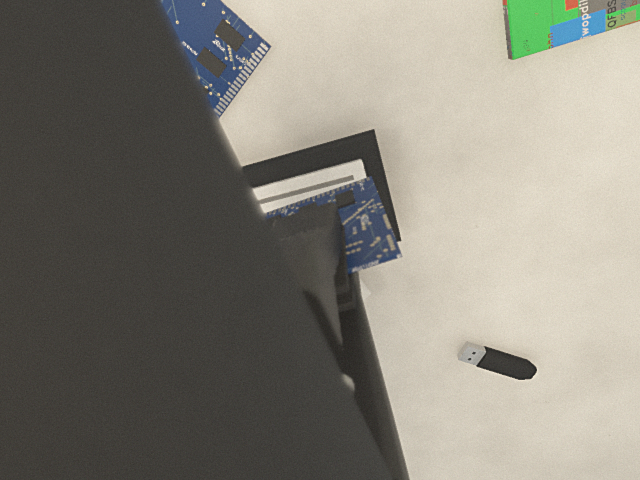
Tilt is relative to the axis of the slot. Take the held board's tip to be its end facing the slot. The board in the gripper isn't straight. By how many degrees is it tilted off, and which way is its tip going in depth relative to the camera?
4°, tip away from the camera

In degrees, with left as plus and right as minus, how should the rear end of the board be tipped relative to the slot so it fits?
+4°

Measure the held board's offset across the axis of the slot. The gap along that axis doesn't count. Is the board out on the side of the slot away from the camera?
No

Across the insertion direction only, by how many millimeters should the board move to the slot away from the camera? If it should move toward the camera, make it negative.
+12 mm

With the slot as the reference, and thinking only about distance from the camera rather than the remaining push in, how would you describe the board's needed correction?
Further from the camera

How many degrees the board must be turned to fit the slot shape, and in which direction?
3° clockwise

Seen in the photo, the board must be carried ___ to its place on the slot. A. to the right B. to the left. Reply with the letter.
B

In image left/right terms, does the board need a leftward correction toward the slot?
Yes

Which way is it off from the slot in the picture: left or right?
Right
